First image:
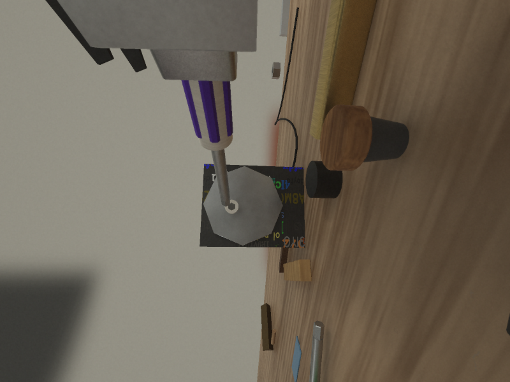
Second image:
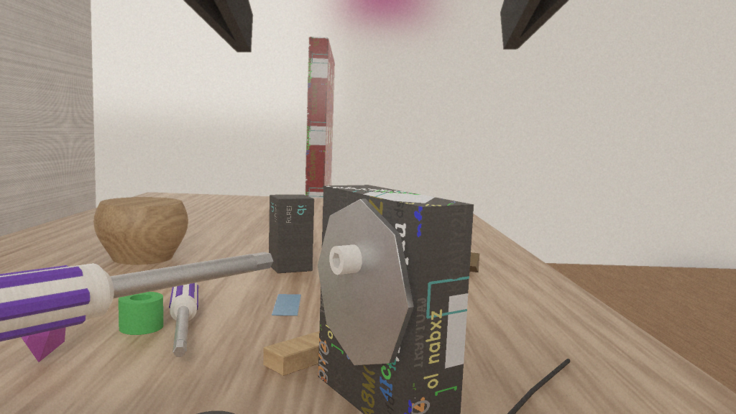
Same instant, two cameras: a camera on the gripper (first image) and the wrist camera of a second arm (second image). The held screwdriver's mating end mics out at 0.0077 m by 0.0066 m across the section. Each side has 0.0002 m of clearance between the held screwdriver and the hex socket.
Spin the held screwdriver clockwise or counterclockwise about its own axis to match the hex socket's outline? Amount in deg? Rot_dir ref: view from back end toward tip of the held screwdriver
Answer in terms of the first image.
Hard to tell from this view: probably between 17.0° clockwise and 11.0° counterclockwise. I'd look again from closer, or from another side.

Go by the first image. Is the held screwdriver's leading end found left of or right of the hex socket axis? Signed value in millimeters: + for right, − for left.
-3.5

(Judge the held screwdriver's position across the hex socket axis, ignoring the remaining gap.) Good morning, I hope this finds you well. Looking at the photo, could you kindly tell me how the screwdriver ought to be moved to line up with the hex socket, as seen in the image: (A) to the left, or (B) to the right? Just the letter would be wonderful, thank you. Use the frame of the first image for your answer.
B

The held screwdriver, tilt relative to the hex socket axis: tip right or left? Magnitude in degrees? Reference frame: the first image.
1.3° right

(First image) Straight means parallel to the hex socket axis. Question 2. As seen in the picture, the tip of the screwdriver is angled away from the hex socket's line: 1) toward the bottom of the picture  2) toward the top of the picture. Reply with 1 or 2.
1

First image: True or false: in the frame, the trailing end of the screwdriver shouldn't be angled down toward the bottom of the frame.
False
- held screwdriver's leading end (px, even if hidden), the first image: (226, 202)
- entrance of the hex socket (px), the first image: (231, 206)
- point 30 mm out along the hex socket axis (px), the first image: (230, 203)
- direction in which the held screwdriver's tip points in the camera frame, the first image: [-0.05, 0.50, 0.87]
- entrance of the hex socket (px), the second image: (336, 260)
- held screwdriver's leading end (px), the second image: (268, 259)
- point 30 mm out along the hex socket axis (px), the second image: (277, 266)
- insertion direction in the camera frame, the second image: [0.84, -0.04, 0.55]
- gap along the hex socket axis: 34.8 mm
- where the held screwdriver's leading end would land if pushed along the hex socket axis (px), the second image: (336, 253)
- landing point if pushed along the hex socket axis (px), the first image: (228, 206)
